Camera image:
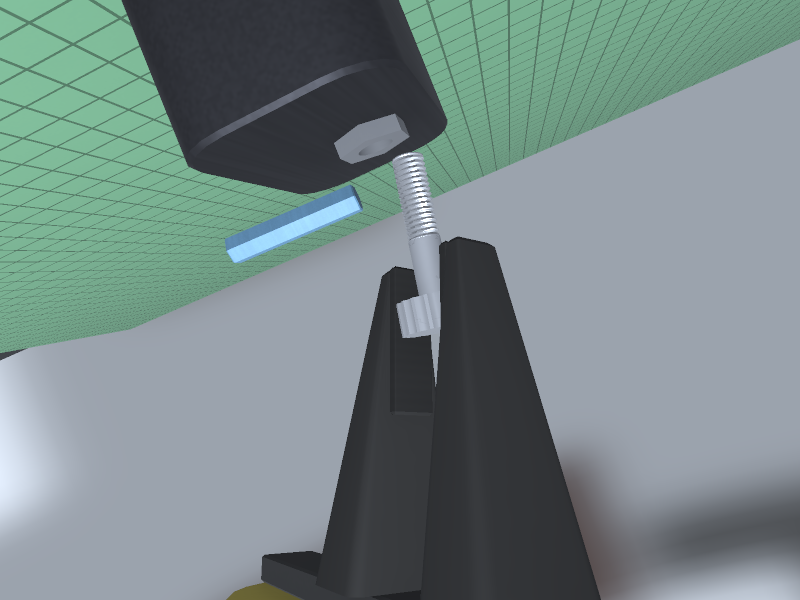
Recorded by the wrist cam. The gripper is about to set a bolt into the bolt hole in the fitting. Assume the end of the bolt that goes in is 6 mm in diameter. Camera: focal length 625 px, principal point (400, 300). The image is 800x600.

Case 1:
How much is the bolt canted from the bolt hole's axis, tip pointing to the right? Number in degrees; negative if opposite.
10.0
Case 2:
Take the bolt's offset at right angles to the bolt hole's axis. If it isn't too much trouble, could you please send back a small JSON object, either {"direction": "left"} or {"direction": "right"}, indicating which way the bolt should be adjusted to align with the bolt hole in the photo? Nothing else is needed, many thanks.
{"direction": "left"}
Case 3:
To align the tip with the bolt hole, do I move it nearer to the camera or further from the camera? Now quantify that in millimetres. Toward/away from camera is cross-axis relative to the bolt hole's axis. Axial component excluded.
1 mm nearer
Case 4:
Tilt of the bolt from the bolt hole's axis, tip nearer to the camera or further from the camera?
further
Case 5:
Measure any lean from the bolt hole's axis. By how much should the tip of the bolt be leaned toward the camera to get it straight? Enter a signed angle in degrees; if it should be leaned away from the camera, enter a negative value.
8.2°
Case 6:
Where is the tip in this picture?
(407, 157)
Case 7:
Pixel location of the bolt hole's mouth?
(375, 147)
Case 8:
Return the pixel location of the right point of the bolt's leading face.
(422, 154)
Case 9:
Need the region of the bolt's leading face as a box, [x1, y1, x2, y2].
[391, 151, 422, 164]
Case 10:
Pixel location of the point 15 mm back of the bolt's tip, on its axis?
(423, 237)
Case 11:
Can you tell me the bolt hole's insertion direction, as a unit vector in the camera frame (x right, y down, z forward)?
[-0.37, -0.93, 0.01]
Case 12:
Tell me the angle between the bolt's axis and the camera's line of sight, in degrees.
69.9
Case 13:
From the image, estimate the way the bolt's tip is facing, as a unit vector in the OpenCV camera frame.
[-0.19, -0.97, 0.13]
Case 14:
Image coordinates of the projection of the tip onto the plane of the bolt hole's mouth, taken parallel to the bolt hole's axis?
(399, 138)
